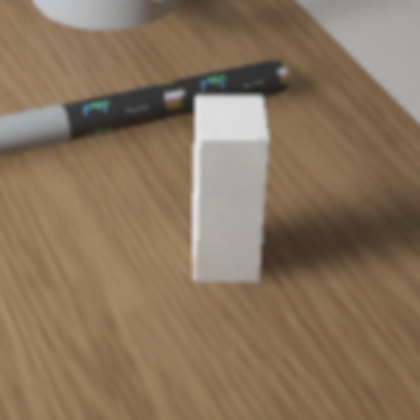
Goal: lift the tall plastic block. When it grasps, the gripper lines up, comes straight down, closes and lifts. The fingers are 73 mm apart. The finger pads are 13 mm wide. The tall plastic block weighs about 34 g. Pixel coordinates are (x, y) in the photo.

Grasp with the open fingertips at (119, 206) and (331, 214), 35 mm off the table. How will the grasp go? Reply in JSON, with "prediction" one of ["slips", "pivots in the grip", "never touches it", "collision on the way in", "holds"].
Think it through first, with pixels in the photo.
Way in: clear.
The fingers overlap it by 28 mm from their tips.
Width at the pads: 22 mm
Once gripped, the pads press on it head-on.
Weight: about 34 g
Center of mass: (228, 190), 12 mm horizontally from the middle of where it's gripped
The pads can hold that.
Answer: {"prediction": "holds"}
